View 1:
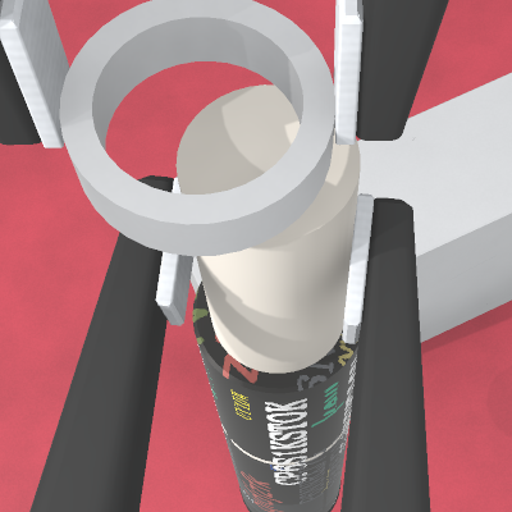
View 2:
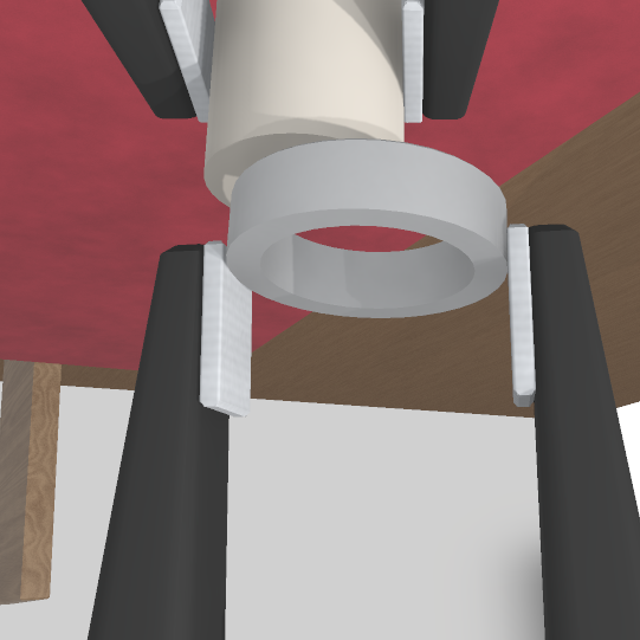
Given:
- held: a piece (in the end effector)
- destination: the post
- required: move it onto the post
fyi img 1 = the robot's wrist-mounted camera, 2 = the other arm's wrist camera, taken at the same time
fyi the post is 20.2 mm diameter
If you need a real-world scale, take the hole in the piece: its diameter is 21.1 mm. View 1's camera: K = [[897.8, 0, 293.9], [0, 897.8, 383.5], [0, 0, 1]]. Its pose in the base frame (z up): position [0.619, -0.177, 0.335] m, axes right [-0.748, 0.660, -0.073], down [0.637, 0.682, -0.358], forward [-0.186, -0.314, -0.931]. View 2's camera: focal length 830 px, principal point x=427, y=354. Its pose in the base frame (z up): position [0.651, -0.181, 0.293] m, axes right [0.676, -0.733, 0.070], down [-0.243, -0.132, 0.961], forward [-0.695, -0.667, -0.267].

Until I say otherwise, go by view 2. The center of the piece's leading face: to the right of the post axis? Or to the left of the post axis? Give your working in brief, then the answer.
Leading end at x=370, y=209, post at x=305, y=185
Gap along the axis ≈ 2.9 mm
Pushed straight on, it lands at x=370, y=183
Its miss has a component of 65.5 px to the right
Scale that way ≈ 9.81 px/mm
Offset = 65.5 / 9.81 = 6.7 mm
So: right
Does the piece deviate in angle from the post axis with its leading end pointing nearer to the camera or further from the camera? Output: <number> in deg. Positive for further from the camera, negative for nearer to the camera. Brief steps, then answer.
If it were straight, the piece would be seen about 64° from end-on
It's seen about 63° from end-on
Its rear end leans 64 - 63 = 1° nearer to the camera, so its leading end points further from the camera
So: 1
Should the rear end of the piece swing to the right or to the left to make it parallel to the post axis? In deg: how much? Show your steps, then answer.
Leading end at x=370, y=209
10 mm back along its center line: x=367, y=302
If it were straight, that would be at x=369, y=302
The difference has a component of 2.1 px to the left
At about 10.21 px/mm, that's 2.1 / 10.21 = 0.2 mm
Its rear end leans asin(0.2 / 10) = 1° that way, so its leading end points to the right
So: 1° right
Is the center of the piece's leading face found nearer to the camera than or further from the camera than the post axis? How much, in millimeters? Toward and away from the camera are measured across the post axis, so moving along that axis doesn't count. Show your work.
View 2: leading end at x=370, y=209, post at x=305, y=185
View 1: leading end at x=204, y=142, post at x=268, y=160
Let g be the gap along the axis, d the offset away from view 2's camera, and s the offset to the right in view 2
s ≈ 6.7 mm
In view 2 it looks 1.9 mm out along the axis: 0.89 g + 0.46 d - 0.02 s = 1.9
In view 1 it looks 2.3 mm out along the axis: 0.56 g + 0.79 d + 0.23 s = 2.3
Solving: g = 2.8 mm, d = -1.0 mm
So: 1.0 mm nearer
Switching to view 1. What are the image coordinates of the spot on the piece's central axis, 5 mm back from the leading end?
x=199, y=113
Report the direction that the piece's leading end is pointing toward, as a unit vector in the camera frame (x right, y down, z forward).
[-0.01, 0.33, 0.94]
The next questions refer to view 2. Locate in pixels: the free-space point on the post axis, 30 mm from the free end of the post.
x=294, y=478
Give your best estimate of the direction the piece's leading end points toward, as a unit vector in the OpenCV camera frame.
[0.01, -0.96, 0.29]
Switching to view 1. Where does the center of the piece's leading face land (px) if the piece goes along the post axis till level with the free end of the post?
x=206, y=158
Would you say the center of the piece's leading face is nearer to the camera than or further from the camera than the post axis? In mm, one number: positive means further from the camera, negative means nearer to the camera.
1.2
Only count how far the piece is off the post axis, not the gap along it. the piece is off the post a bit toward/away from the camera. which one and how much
away, 1.2 mm
